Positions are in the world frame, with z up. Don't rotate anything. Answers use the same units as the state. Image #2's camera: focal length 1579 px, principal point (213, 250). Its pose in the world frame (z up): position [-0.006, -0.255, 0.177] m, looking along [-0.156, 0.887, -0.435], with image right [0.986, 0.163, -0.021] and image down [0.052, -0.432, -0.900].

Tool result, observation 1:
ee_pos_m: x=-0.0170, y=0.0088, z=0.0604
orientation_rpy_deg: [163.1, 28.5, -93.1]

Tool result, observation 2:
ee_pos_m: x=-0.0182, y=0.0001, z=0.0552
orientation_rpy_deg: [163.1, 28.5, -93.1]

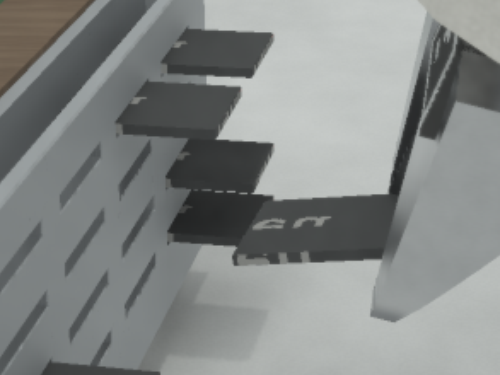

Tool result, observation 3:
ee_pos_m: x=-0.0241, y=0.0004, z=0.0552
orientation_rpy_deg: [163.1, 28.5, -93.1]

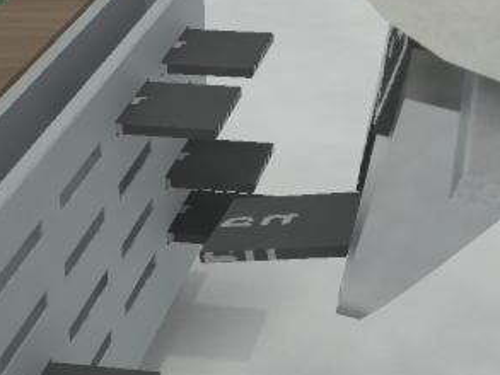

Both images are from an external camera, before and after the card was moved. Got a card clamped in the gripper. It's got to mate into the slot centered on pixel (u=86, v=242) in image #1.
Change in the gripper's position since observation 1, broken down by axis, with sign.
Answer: x=-0.0071, y=-0.0084, z=-0.0052
